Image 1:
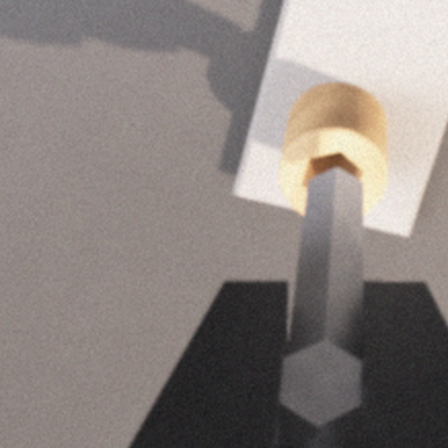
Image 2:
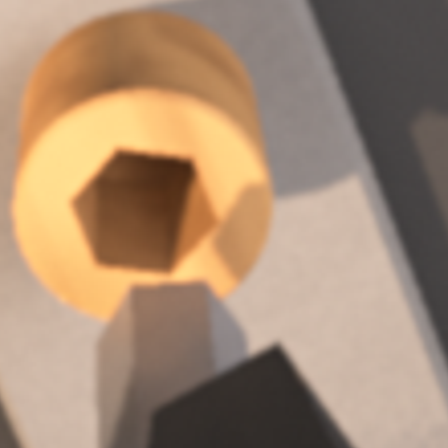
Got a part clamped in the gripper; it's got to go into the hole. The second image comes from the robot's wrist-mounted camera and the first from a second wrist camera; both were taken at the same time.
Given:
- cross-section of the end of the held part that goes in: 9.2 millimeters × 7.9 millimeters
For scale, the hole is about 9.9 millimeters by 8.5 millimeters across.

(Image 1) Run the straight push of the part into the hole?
Not yet. Twist the part 12° clockwise, as seen from its tail end. Move the part 0.6 mm to the left and 3.8 mm further from the camera. Then slide it straight in.
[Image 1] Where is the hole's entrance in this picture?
[332, 178]
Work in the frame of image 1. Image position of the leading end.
[335, 193]
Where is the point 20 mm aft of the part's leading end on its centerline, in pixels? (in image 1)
[327, 315]
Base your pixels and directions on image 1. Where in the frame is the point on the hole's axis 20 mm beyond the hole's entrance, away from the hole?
[322, 291]
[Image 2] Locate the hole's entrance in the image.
[144, 212]
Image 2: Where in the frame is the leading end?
[170, 333]
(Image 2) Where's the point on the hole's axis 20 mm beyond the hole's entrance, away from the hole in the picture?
[154, 416]
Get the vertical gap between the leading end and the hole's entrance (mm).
7.4 mm
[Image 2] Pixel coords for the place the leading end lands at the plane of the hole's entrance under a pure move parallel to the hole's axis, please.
[165, 262]
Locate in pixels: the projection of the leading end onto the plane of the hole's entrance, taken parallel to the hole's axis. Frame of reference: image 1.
[338, 156]
